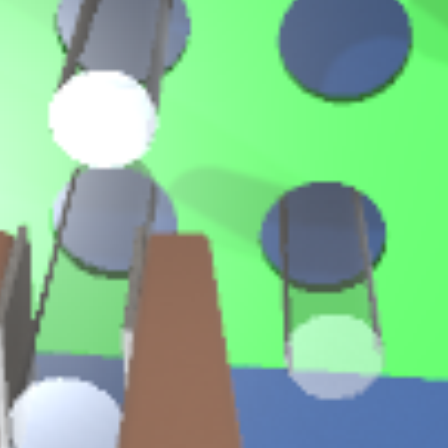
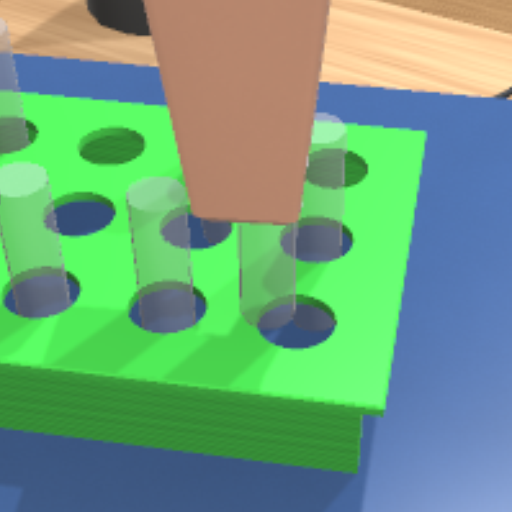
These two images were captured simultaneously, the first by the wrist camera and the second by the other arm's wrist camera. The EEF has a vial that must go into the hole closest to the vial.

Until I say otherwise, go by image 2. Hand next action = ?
Move the vial 4.5 mm right. Then guide it straight in.
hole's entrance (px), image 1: (114, 223)
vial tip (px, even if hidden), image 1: (114, 188)
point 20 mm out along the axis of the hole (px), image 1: (96, 327)
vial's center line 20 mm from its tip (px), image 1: (93, 290)
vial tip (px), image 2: (267, 312)
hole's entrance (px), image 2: (296, 321)
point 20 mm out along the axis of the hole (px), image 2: (297, 220)
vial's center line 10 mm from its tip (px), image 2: (267, 264)
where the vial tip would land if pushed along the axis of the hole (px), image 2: (268, 318)
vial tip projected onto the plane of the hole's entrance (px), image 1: (115, 182)
